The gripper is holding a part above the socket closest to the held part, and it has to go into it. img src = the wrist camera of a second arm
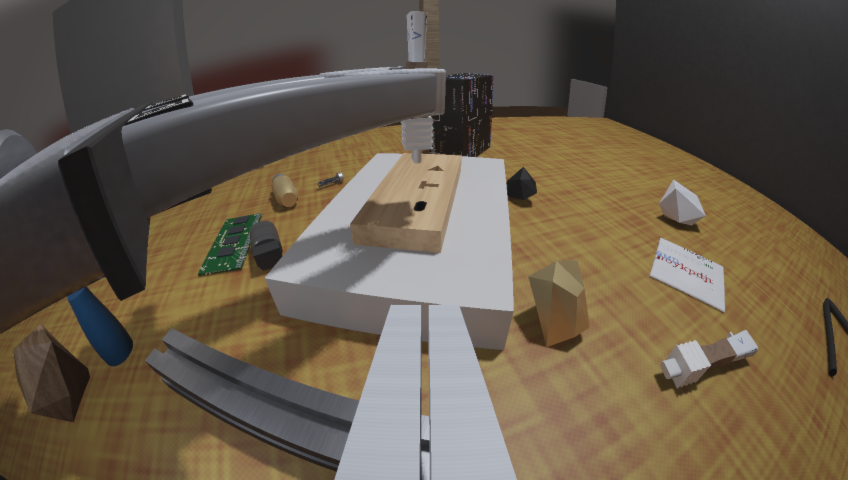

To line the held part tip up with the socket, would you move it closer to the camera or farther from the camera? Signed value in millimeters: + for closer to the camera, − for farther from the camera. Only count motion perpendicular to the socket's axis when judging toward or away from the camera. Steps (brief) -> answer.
Tip at (416, 160), socket at (420, 206)
Gap along the axis ≈ 22.9 mm
Pushed straight in, it lands at (418, 204)
Its miss has a component of 1.5 px farther from the camera
Scale that way ≈ 0.95 px/mm
Offset = 1.5 / 0.95 = 1.6 mm
Answer: 1.6
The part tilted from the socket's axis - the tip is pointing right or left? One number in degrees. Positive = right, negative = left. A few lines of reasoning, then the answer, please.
Tip at (416, 160)
50 mm back along its center line: (416, 49)
If it were straight, that would be at (412, 49)
The difference has a component of 3.8 px right
At about 2.44 px/mm, that's 3.8 / 2.44 = 1.6 mm
Its upper end leans asin(1.6 / 50) = 2° that way, so its tip points left
Answer: -2
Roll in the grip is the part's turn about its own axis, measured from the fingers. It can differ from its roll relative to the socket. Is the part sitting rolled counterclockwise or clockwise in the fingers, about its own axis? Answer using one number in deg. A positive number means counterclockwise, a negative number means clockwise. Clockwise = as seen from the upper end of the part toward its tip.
-31
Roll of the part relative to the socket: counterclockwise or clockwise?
counterclockwise
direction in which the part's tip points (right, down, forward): [-0.01, 0.84, 0.55]
